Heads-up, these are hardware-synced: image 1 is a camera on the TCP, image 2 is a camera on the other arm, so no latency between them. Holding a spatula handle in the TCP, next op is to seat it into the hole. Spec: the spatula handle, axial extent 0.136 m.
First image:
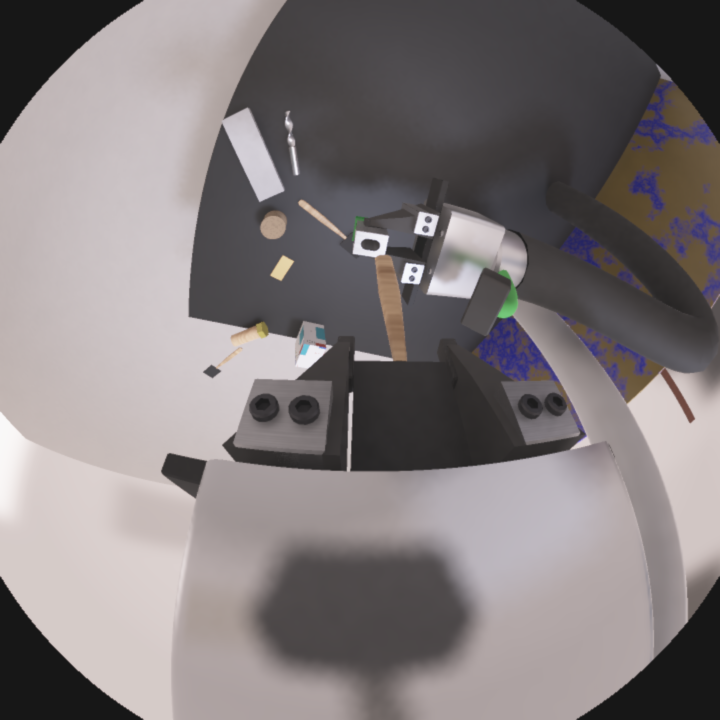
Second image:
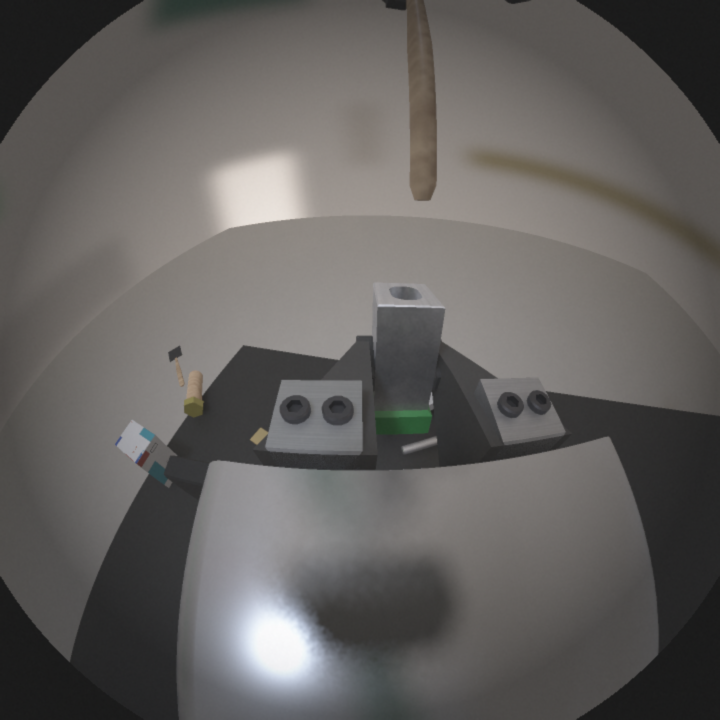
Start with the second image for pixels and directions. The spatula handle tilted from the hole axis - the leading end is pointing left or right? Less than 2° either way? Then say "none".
none
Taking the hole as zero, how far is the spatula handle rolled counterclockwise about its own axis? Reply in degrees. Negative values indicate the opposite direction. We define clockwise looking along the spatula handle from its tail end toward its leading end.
+8
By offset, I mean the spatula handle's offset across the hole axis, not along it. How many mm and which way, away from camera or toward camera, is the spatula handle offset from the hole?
6.2 mm toward the camera.
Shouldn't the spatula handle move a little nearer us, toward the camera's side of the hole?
No
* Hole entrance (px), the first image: (370, 244)
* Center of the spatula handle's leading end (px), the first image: (382, 256)
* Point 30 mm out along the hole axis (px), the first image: (371, 259)
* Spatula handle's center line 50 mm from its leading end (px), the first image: (389, 294)
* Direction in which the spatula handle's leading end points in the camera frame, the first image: [0.01, -0.68, 0.73]
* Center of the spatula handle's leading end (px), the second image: (422, 200)
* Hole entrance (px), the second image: (405, 292)
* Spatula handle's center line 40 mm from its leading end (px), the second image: (420, 68)
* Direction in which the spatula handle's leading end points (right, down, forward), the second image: [0.00, 0.86, 0.52]
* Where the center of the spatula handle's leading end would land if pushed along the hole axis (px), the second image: (416, 299)
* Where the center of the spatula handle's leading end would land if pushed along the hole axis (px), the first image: (380, 243)
